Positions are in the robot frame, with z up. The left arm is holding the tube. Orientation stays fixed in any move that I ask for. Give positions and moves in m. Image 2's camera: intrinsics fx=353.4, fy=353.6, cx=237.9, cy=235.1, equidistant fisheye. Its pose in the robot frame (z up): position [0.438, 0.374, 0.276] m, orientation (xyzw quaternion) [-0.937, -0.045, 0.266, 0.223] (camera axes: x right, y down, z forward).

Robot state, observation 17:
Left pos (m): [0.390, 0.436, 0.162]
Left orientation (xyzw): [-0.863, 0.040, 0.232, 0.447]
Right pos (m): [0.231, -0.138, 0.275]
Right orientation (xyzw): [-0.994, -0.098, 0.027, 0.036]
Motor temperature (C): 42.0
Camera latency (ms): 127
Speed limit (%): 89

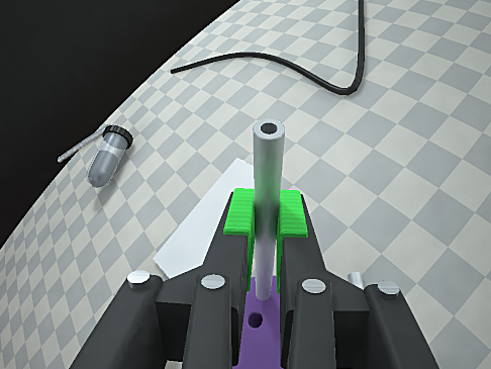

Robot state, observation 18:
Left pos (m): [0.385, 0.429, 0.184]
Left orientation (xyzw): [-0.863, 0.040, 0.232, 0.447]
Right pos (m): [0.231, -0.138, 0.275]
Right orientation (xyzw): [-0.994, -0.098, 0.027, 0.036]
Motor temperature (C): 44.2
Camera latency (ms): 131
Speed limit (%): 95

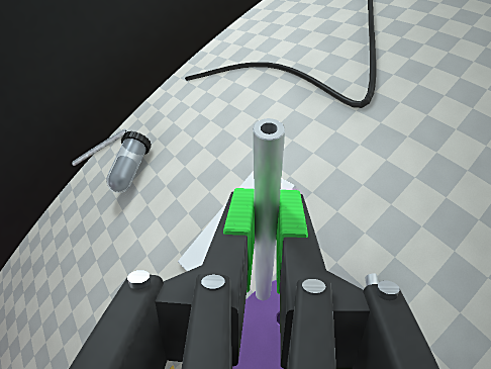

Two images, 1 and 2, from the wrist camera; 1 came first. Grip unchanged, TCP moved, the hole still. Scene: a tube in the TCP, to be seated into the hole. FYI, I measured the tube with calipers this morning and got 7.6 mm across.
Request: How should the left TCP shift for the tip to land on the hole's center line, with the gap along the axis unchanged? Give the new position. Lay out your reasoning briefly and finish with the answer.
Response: Now at [0.385, 0.429, 0.184]
Move by [0.002, -0.006, 0.000]
x: 0.385 + 0.002 = 0.387
y: 0.429 - 0.006 = 0.423
z: 0.184 + 0.000 = 0.184
Answer: [0.387, 0.423, 0.184]

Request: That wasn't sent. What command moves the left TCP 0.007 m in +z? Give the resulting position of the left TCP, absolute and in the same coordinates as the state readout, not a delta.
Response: [0.385, 0.429, 0.191]
